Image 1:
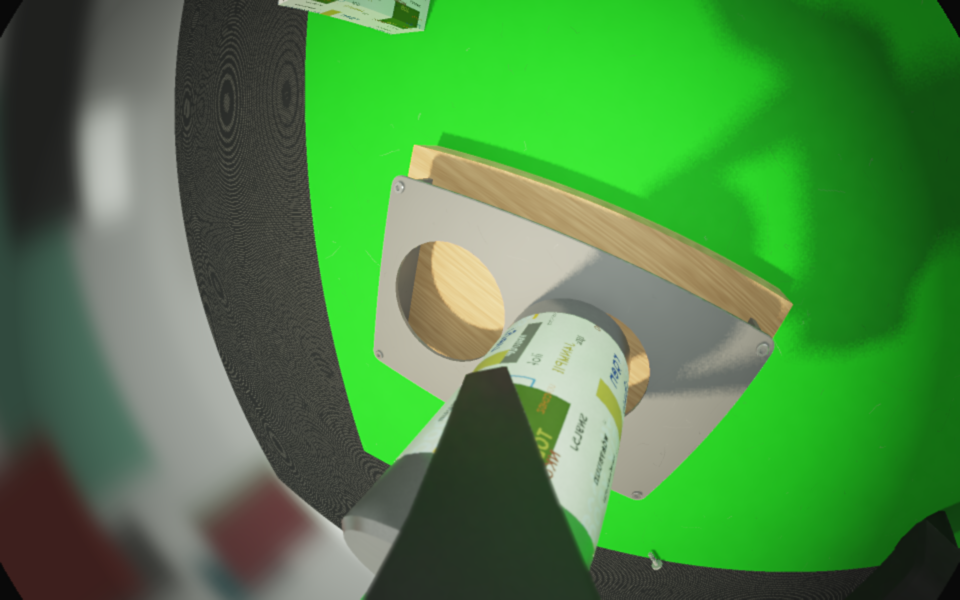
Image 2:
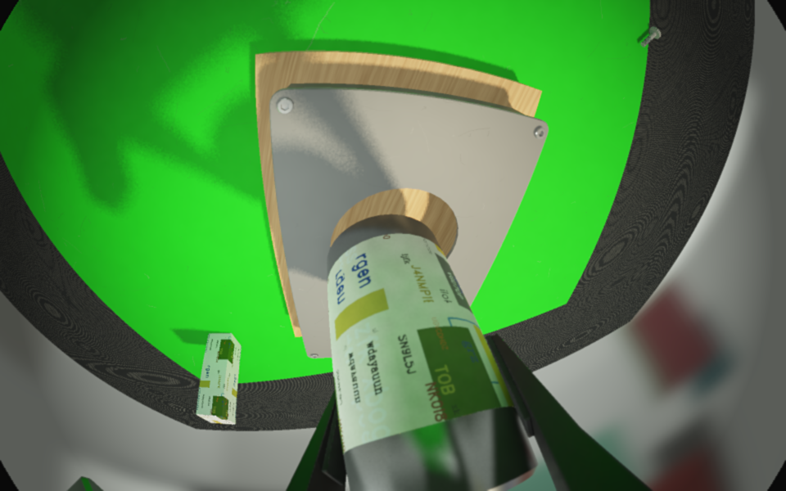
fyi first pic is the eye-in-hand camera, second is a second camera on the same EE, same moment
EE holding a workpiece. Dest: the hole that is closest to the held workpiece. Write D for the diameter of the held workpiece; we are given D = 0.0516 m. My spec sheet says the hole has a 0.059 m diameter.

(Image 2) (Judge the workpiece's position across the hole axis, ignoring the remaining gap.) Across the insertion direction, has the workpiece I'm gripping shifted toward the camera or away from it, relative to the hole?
It has shifted away from the camera.

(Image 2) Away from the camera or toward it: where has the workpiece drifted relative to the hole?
Away from it

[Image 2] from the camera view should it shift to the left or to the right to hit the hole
to the right

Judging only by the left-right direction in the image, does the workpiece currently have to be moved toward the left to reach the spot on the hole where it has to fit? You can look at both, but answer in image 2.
No

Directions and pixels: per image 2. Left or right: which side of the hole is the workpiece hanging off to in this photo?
left

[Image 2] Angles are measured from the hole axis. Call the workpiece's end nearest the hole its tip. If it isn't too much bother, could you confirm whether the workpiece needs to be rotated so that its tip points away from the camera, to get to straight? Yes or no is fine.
No

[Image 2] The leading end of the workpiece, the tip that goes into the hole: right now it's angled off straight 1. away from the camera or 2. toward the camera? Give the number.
1
